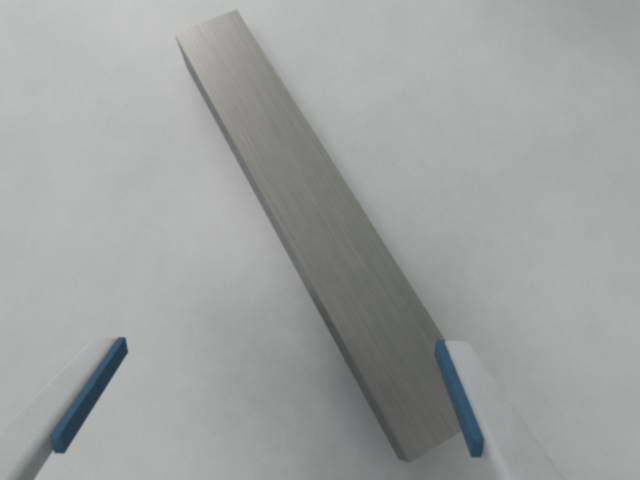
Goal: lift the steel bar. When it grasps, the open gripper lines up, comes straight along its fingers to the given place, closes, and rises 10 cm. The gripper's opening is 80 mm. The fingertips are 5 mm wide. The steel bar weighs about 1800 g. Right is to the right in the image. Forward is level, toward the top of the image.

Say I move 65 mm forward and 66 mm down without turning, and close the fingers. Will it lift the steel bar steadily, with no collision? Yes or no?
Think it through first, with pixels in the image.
Open fingertips: [206, 223] and [387, 225]
Their height above the table: 30 mm
Way in: clear.
Between the pads: nothing. They close 2 mm short of it.
Answer: No

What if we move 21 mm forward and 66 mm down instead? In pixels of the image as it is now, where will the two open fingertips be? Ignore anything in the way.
[196, 322] and [393, 323]

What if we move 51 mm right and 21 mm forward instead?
[322, 268] and [610, 271]

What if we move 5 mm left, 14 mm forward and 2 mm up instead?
[113, 291] and [413, 294]

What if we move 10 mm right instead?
[166, 344] and [473, 346]
